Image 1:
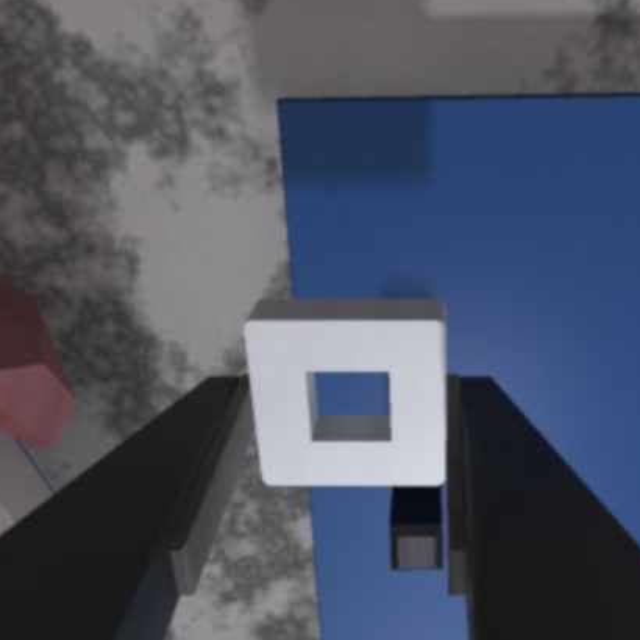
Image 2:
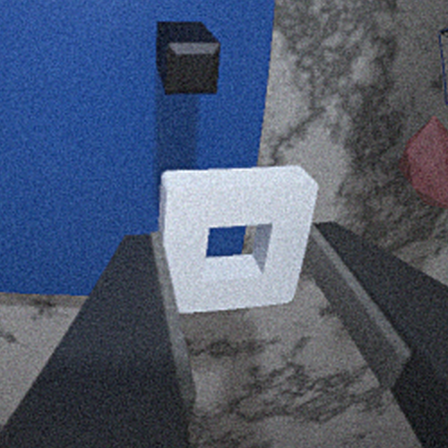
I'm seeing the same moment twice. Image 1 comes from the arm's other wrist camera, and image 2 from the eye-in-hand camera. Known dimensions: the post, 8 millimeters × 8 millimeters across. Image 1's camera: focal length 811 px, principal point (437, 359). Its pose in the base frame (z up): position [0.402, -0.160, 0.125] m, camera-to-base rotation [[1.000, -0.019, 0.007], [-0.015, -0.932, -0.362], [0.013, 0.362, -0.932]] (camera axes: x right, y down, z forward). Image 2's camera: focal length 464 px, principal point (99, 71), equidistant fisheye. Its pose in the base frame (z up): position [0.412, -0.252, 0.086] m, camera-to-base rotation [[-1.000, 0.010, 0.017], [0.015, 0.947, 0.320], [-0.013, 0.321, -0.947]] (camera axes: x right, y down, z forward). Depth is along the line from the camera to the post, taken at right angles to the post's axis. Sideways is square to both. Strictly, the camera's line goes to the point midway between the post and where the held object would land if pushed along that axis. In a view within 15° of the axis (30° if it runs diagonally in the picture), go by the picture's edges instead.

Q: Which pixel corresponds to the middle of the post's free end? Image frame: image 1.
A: (416, 552)
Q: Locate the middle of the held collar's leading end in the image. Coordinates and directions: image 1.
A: (354, 381)
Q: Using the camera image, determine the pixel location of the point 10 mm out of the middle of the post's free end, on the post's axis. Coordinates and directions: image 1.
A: (415, 595)
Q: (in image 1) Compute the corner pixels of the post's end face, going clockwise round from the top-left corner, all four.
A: (397, 537), (434, 536), (435, 567), (398, 568)
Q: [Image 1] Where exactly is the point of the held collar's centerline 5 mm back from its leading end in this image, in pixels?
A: (350, 400)
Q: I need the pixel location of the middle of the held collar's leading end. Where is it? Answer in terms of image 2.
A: (227, 231)
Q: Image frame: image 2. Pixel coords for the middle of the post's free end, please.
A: (194, 72)
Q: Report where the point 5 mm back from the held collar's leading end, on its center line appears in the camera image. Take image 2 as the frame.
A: (234, 247)
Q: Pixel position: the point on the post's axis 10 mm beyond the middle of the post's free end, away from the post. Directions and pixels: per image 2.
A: (208, 97)
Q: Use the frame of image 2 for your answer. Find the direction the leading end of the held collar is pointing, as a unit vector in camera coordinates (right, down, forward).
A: [0.00, -0.21, 0.98]
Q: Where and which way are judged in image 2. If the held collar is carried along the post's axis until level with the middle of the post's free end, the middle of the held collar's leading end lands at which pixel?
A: (225, 226)
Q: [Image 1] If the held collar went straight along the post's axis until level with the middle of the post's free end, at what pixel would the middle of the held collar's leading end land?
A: (355, 376)
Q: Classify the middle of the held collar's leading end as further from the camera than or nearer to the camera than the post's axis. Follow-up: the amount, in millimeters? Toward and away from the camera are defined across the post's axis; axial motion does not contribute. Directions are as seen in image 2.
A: 29.0 mm further
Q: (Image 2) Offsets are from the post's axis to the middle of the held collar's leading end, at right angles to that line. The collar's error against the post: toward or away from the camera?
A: Away
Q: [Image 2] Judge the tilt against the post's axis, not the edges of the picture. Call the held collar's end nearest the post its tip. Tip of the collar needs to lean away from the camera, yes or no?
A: No
